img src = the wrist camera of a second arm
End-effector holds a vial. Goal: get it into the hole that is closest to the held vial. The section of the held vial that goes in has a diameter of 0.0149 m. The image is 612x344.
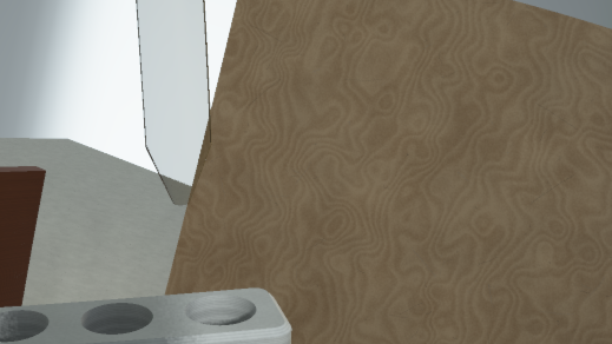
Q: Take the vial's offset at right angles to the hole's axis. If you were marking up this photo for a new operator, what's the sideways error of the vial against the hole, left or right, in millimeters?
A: Left, 8.4 mm

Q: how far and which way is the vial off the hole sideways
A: 8.4 mm left

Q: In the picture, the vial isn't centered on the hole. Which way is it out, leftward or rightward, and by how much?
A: Leftward, 8.4 mm
